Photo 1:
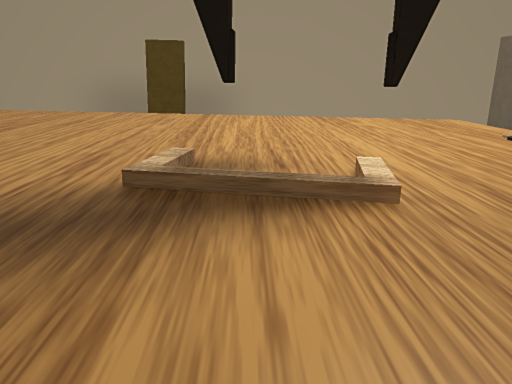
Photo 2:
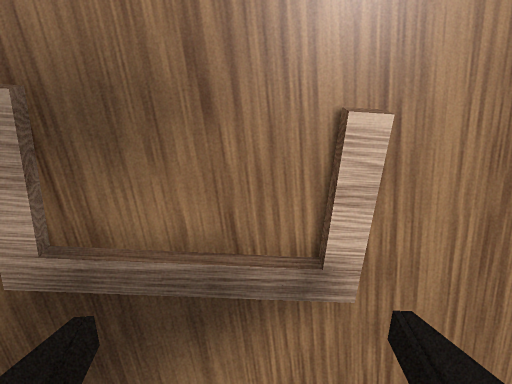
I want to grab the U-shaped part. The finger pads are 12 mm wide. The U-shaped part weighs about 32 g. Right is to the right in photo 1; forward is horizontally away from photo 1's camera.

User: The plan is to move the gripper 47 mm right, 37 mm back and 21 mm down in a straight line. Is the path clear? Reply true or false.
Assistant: true
